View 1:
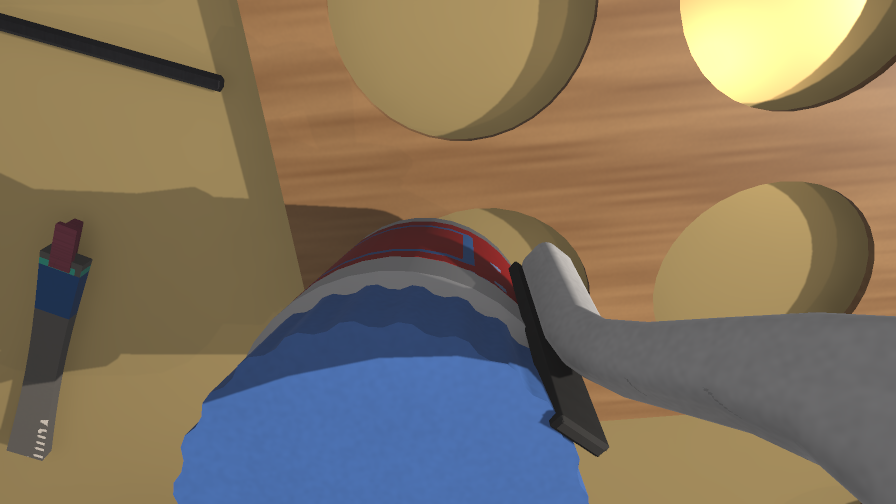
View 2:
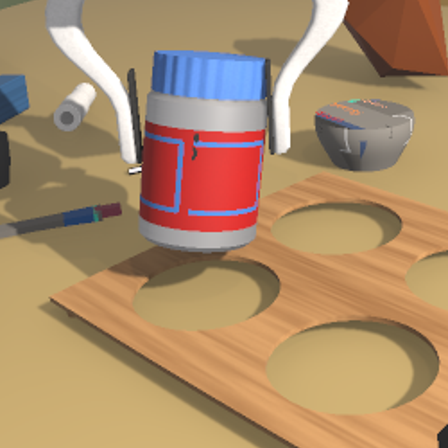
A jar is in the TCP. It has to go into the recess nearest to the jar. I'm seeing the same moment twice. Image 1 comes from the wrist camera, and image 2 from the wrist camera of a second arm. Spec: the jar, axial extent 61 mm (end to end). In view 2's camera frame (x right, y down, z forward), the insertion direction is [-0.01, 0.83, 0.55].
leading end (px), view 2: (196, 236)
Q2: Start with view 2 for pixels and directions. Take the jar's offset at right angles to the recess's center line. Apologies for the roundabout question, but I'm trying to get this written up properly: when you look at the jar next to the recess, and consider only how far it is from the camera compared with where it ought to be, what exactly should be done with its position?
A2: Move it closer to the camera
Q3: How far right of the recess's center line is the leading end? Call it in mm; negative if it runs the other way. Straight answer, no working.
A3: -1
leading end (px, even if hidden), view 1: (427, 312)
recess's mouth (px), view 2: (205, 290)
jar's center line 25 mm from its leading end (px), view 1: (415, 361)
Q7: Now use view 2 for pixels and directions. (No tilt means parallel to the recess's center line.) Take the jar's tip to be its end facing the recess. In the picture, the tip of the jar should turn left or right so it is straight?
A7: right
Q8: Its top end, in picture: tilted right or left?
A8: right
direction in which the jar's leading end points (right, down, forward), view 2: [-0.14, 0.92, 0.37]
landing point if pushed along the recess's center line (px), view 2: (200, 270)
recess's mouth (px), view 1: (483, 308)
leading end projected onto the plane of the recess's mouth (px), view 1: (428, 283)
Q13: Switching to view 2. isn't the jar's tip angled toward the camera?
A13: yes
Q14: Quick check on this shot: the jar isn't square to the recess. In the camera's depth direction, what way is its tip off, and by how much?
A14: Toward the camera, 9°
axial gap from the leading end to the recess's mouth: 13 mm
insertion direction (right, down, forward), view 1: [-0.01, -0.42, 0.91]
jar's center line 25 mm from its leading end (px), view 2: (202, 163)
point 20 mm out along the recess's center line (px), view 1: (491, 360)
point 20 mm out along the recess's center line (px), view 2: (199, 235)
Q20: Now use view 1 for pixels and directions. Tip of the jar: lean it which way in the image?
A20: Left
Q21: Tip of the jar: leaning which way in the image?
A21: Right
